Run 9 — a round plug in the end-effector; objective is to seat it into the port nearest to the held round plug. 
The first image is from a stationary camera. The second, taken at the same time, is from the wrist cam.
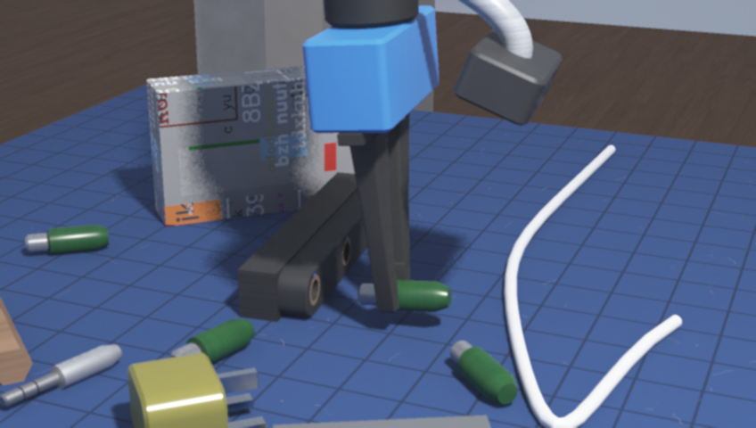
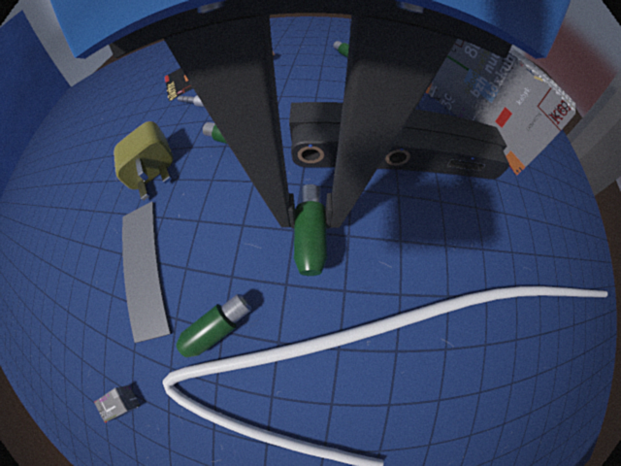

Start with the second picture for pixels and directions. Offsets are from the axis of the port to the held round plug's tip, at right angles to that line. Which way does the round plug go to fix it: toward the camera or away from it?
Away from the camera, 0.9 mm.
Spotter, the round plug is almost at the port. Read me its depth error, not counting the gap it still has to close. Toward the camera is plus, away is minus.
+0.9 mm
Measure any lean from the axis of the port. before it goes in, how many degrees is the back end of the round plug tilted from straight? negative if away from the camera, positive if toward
+5.0°
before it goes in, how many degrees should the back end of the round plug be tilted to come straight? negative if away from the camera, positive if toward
-5.0°
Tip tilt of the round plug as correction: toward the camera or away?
As correction, the tip should be tilted 5.0° toward the camera.
